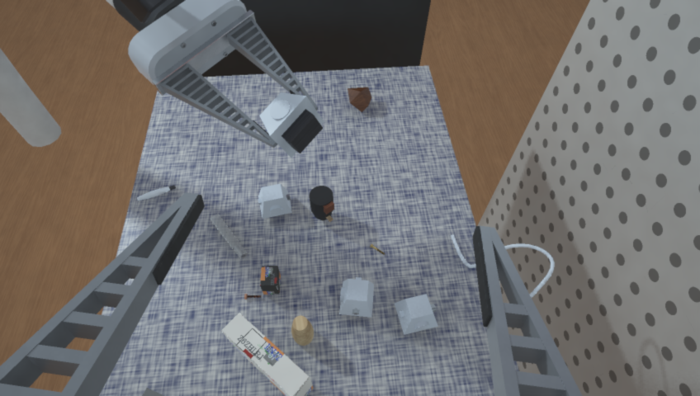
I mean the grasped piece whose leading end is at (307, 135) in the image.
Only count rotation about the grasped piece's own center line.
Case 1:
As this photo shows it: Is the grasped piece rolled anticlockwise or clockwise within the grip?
anticlockwise
